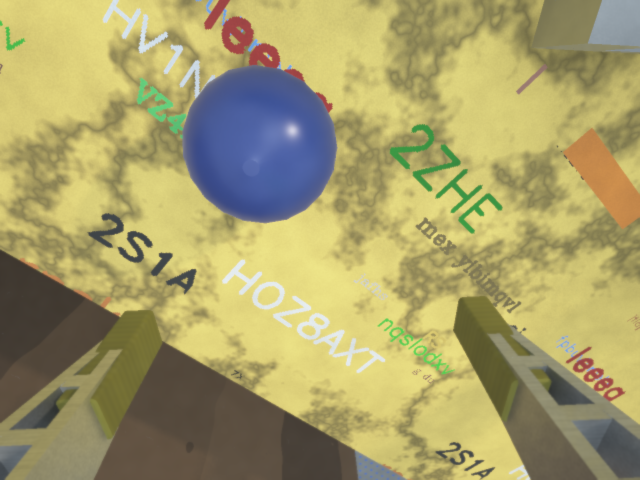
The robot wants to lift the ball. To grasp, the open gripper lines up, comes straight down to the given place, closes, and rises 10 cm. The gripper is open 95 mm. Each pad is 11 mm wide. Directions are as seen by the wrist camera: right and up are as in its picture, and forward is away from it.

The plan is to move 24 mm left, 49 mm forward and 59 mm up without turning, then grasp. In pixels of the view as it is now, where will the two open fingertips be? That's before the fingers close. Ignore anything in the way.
(155, 172) and (362, 164)

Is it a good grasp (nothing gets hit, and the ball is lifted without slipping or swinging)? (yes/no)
yes

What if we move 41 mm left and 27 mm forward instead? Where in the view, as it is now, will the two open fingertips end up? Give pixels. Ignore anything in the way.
(87, 309) and (326, 300)

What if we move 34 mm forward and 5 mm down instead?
(196, 317) and (423, 308)

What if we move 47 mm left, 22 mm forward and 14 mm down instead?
(61, 350) and (310, 340)
